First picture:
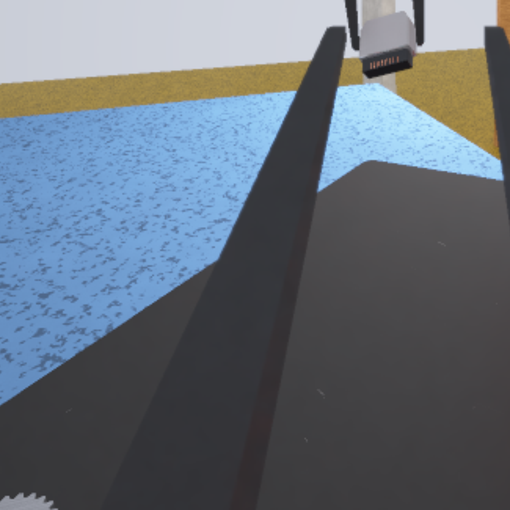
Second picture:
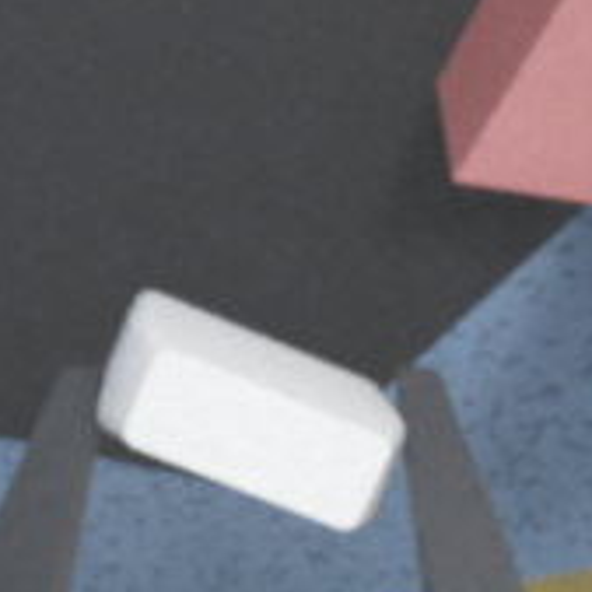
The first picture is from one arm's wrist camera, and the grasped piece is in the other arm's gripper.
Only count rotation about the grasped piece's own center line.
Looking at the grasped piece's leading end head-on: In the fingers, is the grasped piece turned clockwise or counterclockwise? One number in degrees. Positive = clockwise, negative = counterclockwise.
-23.7
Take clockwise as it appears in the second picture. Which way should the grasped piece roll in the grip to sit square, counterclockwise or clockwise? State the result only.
counterclockwise
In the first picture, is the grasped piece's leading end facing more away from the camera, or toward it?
toward
